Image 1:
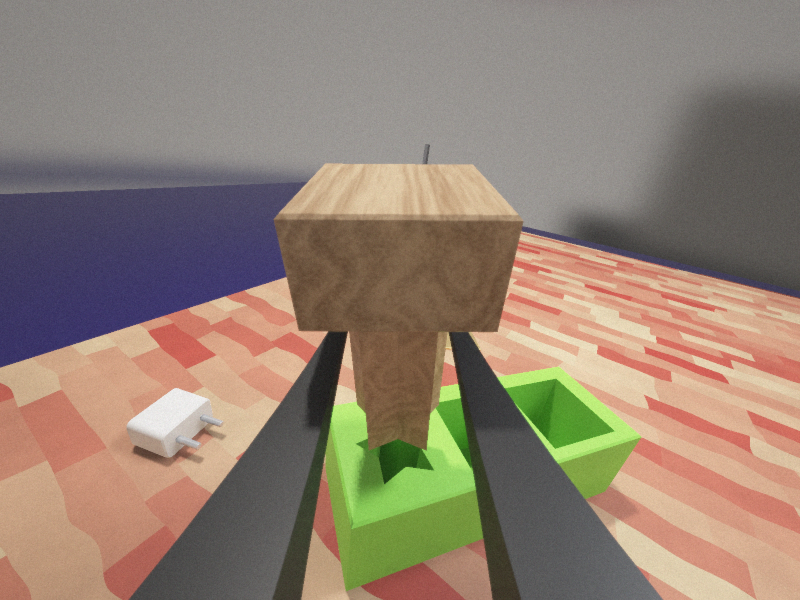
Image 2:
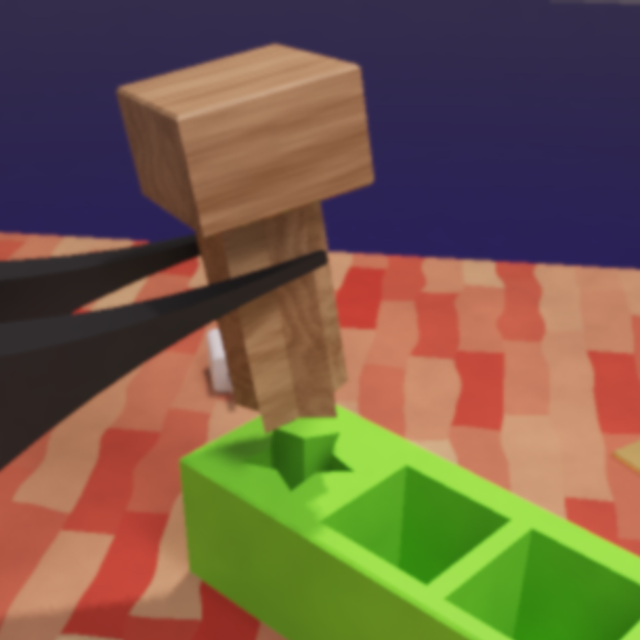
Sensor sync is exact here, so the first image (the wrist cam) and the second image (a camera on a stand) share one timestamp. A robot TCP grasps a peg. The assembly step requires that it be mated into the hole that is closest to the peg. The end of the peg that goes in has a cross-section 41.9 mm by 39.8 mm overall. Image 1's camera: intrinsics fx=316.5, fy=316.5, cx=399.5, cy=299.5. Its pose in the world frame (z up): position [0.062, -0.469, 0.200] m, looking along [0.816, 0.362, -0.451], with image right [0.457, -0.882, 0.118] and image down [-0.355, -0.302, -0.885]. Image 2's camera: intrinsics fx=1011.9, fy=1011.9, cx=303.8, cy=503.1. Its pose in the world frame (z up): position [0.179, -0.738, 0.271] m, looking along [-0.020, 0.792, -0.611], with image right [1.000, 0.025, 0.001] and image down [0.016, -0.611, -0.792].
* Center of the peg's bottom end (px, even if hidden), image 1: [397, 417]
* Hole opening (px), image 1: [397, 445]
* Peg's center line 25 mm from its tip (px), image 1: [398, 383]
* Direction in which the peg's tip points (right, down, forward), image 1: [-0.01, 0.83, 0.56]
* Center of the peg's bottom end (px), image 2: [295, 404]
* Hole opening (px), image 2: [299, 456]
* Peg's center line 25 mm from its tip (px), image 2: [282, 341]
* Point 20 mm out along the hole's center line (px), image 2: [299, 410]
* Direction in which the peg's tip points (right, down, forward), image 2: [0.16, 0.81, 0.57]
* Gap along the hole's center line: 21.4 mm
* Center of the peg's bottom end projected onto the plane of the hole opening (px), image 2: [295, 453]
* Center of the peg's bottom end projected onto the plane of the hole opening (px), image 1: [393, 446]
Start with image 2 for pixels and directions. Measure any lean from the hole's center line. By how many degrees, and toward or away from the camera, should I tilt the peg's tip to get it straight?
3 degrees, away from the camera.
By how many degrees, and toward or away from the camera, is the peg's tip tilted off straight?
3 degrees, toward the camera.
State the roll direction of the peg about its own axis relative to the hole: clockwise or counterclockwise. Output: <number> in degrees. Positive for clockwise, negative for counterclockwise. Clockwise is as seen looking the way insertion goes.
+19
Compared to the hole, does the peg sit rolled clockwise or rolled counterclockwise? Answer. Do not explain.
Clockwise
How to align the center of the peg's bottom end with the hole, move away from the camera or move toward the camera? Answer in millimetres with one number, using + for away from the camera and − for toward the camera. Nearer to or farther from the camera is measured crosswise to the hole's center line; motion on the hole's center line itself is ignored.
-1.8
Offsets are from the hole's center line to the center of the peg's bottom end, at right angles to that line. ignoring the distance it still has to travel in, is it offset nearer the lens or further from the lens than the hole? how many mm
further from the lens, 1.8 mm
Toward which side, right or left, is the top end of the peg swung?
left
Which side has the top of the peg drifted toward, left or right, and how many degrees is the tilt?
Left, 9°
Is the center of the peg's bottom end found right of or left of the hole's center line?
Left
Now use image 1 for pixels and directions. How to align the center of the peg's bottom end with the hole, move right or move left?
Right
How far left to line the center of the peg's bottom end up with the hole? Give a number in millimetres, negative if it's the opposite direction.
-2.3
